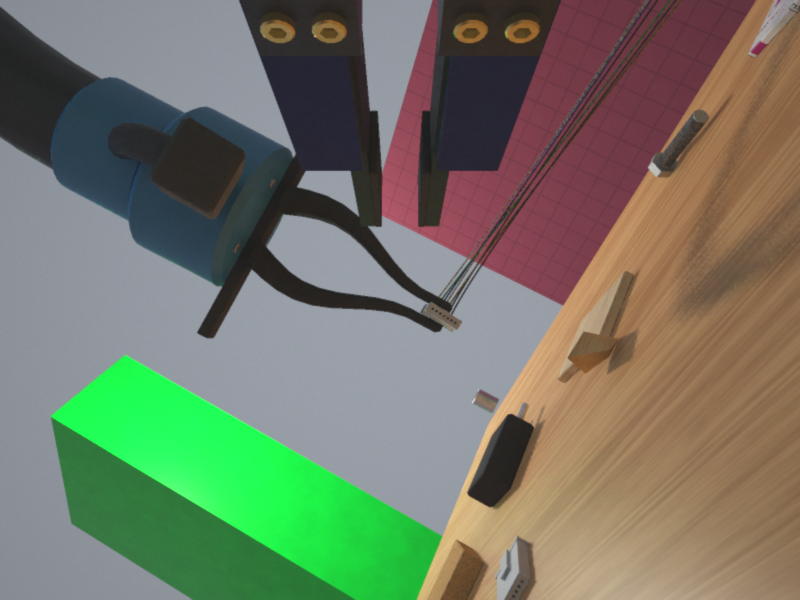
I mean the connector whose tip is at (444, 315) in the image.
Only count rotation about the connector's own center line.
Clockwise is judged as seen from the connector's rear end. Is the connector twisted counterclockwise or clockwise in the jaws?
counterclockwise
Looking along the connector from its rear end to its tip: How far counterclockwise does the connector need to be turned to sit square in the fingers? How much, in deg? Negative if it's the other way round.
-4.0
